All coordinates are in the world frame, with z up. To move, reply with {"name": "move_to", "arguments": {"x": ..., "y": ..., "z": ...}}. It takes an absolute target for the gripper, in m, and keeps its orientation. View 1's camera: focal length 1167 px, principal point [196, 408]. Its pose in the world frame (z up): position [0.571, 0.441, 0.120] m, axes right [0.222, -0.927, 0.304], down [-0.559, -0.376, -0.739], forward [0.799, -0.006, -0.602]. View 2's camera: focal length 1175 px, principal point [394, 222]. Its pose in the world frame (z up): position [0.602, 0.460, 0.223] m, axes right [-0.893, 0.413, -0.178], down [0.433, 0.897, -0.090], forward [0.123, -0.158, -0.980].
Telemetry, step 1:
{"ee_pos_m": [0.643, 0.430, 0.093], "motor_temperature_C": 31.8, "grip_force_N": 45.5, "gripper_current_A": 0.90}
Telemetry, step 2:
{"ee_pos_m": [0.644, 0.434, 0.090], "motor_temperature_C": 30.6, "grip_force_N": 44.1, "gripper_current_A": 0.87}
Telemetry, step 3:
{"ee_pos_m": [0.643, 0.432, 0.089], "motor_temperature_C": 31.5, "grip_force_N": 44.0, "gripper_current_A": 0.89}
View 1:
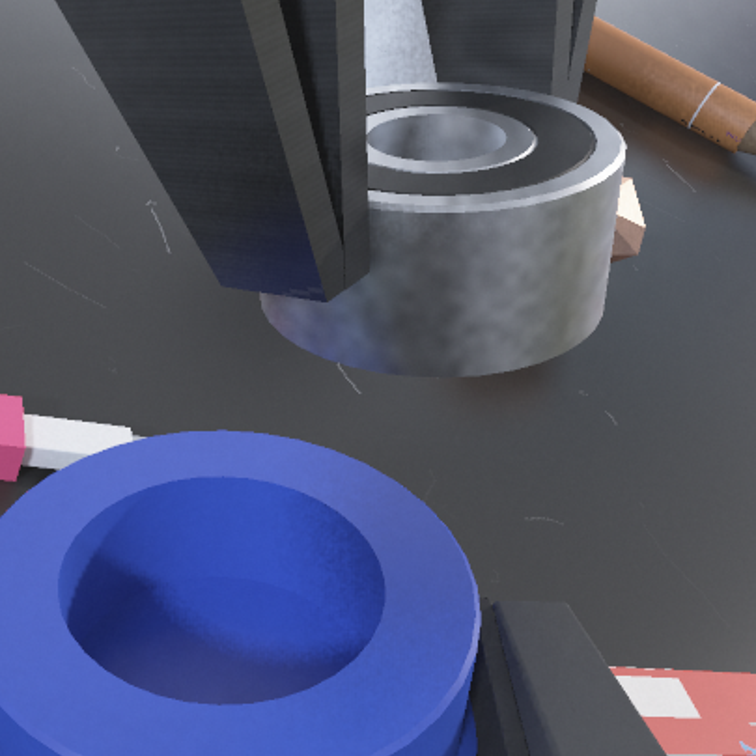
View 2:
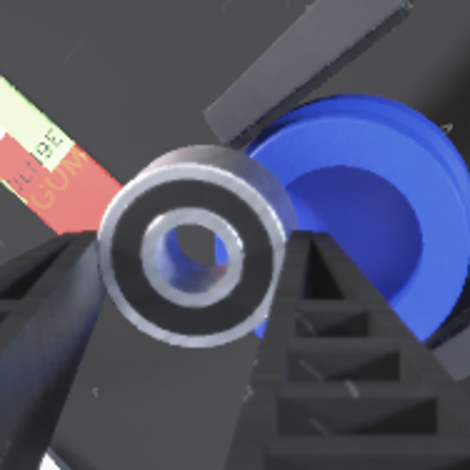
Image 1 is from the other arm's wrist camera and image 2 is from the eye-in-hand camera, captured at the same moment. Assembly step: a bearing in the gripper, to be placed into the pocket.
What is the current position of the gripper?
[0.643, 0.432, 0.089]
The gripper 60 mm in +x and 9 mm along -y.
{"name": "move_to", "arguments": {"x": 0.703, "y": 0.423, "z": 0.089}}
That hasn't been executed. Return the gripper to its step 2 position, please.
{"name": "move_to", "arguments": {"x": 0.644, "y": 0.434, "z": 0.090}}
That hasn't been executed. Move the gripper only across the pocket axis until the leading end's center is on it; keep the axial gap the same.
{"name": "move_to", "arguments": {"x": 0.632, "y": 0.443, "z": 0.085}}
